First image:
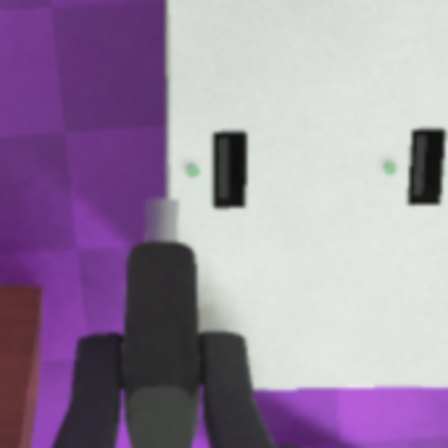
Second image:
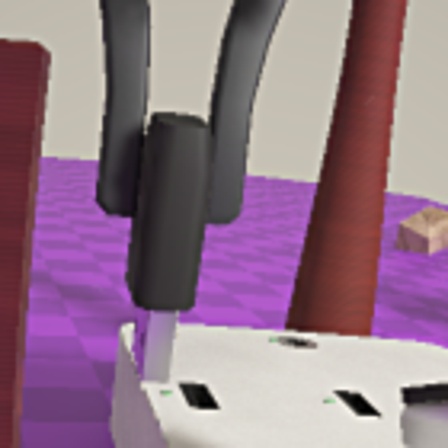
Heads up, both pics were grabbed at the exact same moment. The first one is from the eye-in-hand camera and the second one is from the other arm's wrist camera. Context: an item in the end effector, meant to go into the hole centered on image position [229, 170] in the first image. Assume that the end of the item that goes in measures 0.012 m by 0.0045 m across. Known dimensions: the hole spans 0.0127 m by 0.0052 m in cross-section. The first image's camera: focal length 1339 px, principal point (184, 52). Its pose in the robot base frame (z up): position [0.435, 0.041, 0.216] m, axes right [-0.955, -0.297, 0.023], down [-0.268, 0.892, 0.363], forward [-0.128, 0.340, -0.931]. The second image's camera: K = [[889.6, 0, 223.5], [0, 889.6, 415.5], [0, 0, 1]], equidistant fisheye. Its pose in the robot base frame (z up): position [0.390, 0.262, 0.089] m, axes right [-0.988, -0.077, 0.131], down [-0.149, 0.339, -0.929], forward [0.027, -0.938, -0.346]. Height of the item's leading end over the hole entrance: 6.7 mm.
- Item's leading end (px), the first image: (162, 233)
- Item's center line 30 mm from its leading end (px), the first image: (161, 375)
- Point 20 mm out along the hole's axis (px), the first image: (237, 237)
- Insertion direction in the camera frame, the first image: [-0.02, -0.36, 0.93]
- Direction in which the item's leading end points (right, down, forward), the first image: [-0.01, -0.47, 0.88]
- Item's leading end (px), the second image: (149, 366)
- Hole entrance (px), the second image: (198, 395)
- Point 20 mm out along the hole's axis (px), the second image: (213, 278)
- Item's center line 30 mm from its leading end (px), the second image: (173, 178)
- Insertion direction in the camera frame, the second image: [-0.13, 0.93, 0.35]
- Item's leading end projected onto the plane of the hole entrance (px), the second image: (145, 407)
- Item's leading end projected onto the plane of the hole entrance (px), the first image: (162, 211)
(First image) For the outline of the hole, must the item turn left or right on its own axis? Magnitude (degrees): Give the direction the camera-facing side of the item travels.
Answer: 0.0 degrees
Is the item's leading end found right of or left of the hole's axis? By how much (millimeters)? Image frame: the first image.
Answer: Left, 10.3 mm
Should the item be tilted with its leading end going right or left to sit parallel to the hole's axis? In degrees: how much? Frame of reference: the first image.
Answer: Left, 1.2 degrees
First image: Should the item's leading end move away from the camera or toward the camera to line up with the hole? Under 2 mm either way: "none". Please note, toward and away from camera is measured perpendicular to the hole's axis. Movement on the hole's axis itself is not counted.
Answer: Toward
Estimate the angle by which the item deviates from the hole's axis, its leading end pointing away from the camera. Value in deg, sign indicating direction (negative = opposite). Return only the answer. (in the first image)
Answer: -6.5
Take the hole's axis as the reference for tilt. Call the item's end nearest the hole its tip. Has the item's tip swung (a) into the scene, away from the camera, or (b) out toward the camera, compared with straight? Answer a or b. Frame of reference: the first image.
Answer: b
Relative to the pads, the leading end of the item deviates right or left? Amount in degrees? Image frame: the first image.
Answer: Right, 0.8 degrees
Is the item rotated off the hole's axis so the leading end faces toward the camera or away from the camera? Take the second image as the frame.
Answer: Away
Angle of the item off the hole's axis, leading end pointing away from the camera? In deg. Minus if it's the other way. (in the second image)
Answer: 6.6
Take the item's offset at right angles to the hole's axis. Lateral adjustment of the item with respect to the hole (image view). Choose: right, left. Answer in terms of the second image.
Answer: Right
